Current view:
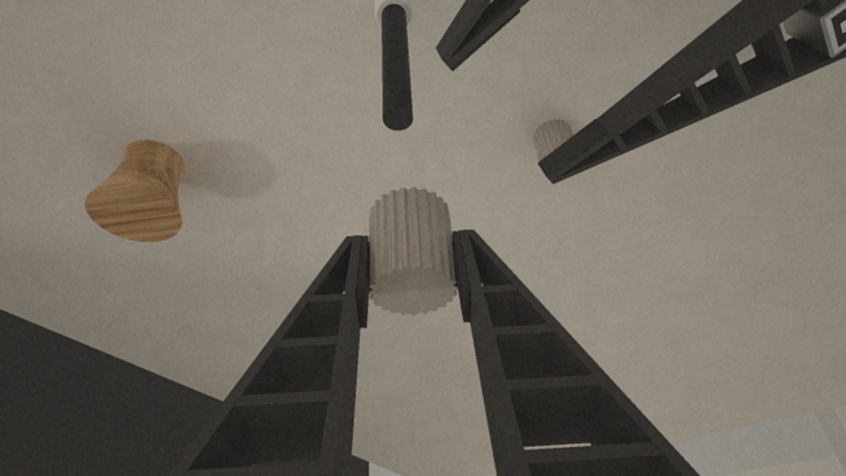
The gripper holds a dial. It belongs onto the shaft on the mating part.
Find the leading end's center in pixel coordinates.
[409, 214]
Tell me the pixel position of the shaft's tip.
[398, 119]
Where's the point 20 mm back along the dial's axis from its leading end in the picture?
[412, 279]
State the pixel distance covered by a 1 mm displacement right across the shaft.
3.6
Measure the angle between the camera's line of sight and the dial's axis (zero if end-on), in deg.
49°
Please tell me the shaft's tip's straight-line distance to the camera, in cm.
15.2 cm
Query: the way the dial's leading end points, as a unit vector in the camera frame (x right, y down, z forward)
[-0.05, -0.77, 0.63]
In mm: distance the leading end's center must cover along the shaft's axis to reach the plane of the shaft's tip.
27.9 mm
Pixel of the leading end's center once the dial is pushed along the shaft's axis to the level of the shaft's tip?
[405, 141]
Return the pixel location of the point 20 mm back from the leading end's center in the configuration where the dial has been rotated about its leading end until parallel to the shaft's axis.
[412, 279]
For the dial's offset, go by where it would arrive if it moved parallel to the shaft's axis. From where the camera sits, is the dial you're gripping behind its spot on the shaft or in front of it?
Behind
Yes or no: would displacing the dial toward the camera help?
Yes
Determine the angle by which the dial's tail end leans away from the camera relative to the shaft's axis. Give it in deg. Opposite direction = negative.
0
